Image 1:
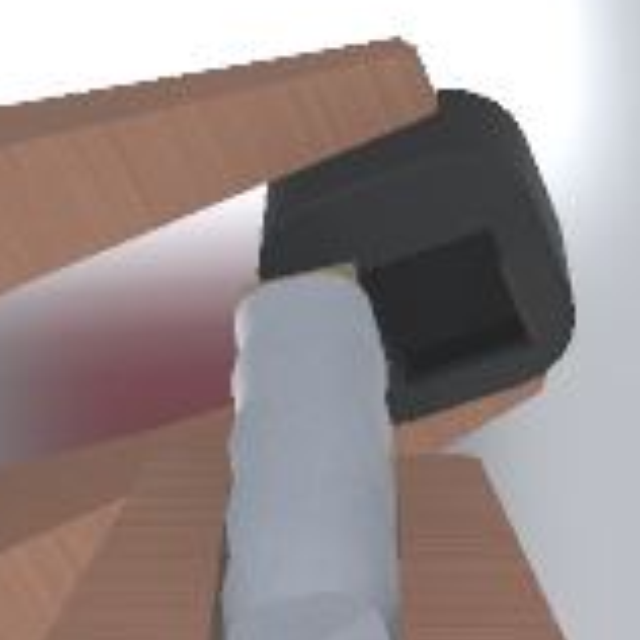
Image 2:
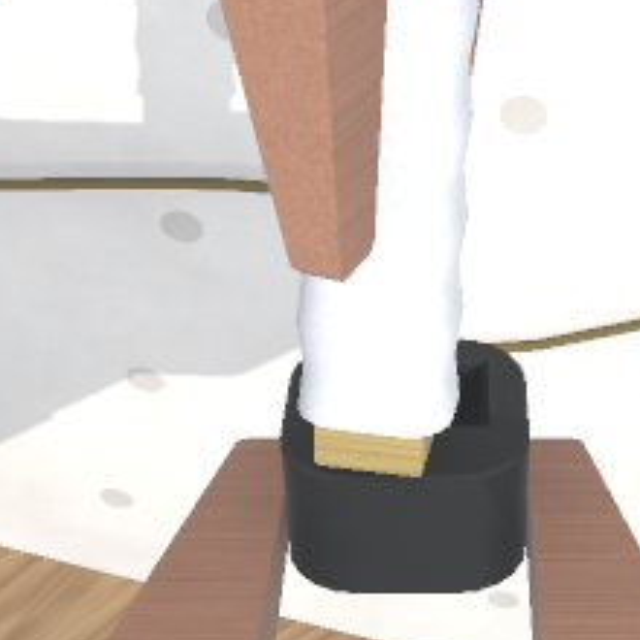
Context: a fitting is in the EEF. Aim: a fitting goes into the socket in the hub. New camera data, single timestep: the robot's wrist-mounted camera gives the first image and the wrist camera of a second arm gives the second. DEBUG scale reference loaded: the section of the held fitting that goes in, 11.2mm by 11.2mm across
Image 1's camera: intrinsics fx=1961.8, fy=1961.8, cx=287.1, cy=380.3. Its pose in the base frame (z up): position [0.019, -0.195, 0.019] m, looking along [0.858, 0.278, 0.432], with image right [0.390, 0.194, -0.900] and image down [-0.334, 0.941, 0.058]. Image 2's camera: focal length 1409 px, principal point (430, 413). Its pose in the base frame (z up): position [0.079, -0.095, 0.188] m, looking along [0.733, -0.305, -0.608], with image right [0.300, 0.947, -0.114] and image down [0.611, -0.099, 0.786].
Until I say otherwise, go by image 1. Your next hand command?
Swing the fitting's back end 2° to the left, pivoting on its leading end. Turn it 9° anticlockwise, as seen from its back end. Shift the fitting 13.5 mm to the right. Then guide it straight in.

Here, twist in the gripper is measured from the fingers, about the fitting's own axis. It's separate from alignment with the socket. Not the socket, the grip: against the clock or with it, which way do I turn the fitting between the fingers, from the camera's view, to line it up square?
with

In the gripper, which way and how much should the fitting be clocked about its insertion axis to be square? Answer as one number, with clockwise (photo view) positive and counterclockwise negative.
13°
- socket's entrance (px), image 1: (447, 309)
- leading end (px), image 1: (311, 319)
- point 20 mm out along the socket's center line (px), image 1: (453, 418)
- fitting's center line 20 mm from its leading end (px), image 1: (313, 434)
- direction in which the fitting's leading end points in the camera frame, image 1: [0.00, -0.55, 0.84]
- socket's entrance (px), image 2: (427, 390)
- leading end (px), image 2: (378, 442)
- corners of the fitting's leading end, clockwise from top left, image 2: (340, 409), (436, 421), (419, 477), (318, 464)
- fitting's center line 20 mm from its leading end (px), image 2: (381, 274)
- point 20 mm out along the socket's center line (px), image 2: (425, 233)
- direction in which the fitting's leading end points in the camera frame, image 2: [-0.03, 0.84, 0.55]
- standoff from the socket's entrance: 1.8 mm
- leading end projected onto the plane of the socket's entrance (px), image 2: (379, 456)
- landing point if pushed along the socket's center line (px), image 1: (311, 310)

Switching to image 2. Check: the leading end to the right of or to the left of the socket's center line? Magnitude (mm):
5.5 mm left

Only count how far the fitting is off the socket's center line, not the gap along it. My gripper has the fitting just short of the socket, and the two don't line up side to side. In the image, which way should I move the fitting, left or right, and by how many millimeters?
Right, 5.5 mm
